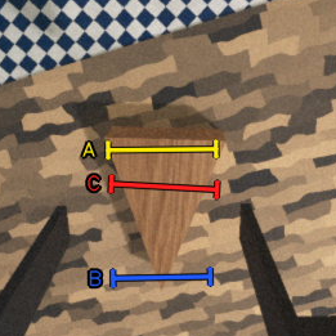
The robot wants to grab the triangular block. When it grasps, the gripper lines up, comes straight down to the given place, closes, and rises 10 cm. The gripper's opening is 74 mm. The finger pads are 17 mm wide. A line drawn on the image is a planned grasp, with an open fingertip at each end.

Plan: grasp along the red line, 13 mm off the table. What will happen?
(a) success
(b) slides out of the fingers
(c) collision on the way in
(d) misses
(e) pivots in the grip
a
